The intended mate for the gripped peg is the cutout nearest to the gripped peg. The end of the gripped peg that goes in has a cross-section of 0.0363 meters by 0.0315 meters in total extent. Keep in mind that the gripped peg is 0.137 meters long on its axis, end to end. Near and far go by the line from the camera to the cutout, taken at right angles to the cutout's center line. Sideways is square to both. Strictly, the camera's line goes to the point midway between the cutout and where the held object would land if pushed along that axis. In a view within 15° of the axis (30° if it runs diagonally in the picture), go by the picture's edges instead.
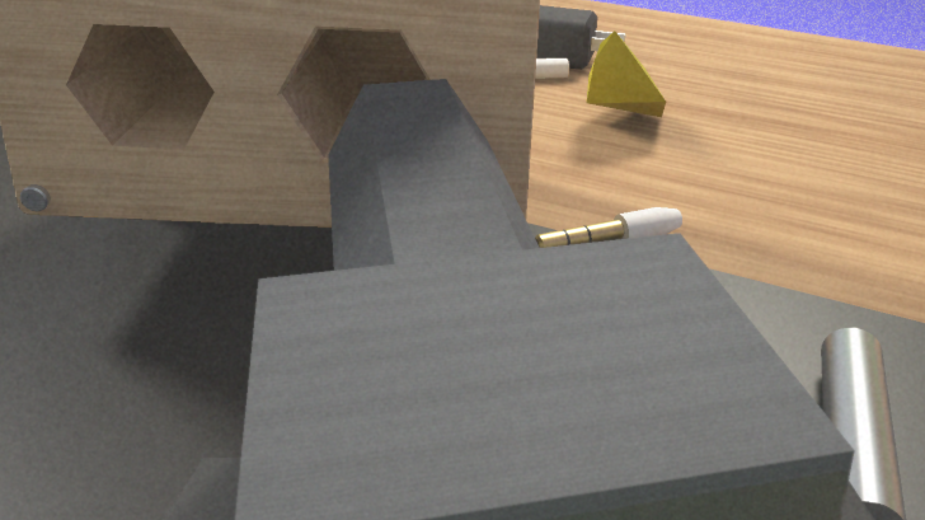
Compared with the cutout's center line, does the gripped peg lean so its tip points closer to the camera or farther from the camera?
farther

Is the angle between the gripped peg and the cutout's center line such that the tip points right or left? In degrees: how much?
left, 11°

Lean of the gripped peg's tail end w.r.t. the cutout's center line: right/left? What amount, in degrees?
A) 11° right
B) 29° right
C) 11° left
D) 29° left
A

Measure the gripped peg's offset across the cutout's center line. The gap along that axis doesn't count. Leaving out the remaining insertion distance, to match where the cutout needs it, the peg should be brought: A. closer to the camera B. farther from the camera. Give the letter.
A

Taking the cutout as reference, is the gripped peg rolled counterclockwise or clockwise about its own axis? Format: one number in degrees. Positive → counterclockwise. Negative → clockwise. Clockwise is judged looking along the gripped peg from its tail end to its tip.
3

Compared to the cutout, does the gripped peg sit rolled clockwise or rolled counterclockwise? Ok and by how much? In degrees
counterclockwise, 3°

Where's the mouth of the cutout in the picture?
(360, 98)

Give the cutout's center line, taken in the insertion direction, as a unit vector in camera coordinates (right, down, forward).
[0.01, -0.43, 0.90]

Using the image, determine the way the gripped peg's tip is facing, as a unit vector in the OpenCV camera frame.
[-0.20, -0.41, 0.89]

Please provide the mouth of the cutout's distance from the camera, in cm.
21.5 cm

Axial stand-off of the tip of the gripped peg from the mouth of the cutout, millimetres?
13.1 mm

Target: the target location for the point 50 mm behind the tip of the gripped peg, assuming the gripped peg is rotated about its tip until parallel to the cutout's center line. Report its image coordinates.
(379, 259)

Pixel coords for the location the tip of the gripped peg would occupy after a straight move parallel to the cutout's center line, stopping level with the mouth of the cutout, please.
(414, 126)

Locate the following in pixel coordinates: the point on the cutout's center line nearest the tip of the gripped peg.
(351, 118)
